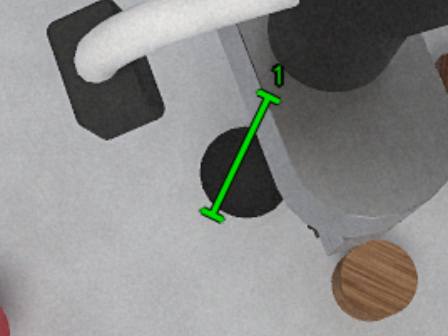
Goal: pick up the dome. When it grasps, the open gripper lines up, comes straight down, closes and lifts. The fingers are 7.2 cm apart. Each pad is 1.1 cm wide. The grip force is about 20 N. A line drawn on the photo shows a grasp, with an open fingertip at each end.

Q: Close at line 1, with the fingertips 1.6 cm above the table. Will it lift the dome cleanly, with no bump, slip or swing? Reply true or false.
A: false
